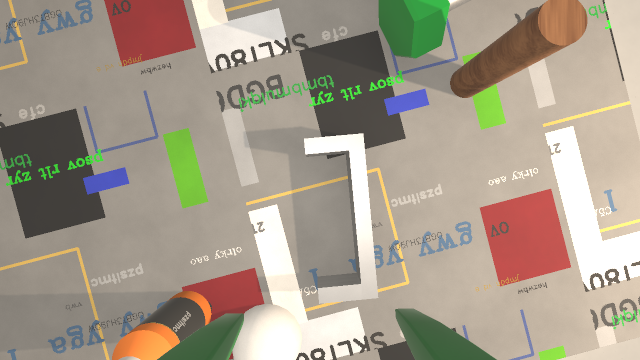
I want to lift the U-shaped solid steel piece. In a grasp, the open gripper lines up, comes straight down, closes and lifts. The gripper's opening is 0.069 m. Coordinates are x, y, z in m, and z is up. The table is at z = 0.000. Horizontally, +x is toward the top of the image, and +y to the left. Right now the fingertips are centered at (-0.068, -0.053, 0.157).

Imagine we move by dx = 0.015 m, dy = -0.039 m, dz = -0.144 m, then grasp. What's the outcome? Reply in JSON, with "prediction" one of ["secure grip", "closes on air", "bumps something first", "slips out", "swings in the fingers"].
{"prediction": "secure grip"}
